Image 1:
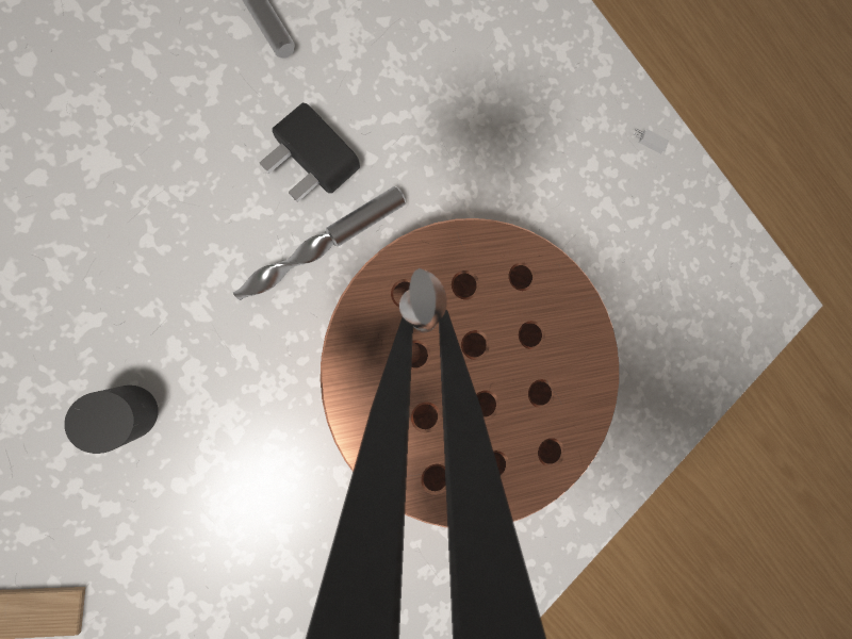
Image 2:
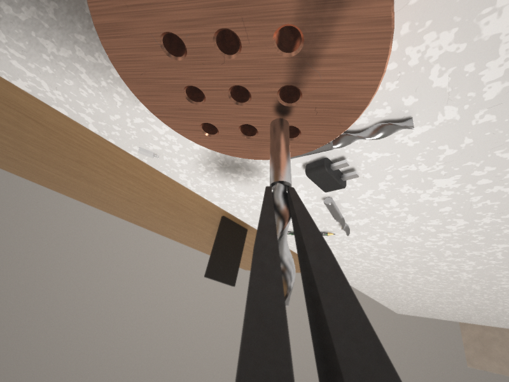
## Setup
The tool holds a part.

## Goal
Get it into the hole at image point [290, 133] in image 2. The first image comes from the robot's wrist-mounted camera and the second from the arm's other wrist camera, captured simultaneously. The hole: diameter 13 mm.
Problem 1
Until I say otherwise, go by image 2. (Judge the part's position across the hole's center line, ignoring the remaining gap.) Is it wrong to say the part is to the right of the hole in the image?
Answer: Yes

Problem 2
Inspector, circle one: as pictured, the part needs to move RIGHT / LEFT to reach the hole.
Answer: Right

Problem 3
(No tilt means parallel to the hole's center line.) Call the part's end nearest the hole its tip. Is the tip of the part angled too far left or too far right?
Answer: Too far left

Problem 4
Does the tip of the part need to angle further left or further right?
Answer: Further right

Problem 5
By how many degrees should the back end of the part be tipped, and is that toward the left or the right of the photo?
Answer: 9°, toward the left.

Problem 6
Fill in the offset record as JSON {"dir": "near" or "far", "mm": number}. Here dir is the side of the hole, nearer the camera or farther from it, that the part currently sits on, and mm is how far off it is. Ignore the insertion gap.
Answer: {"dir": "near", "mm": 13.7}

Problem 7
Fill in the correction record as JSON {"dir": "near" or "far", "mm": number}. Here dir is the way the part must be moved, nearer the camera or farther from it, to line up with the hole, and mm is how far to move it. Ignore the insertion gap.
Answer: {"dir": "far", "mm": 13.7}

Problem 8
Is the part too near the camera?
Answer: Yes
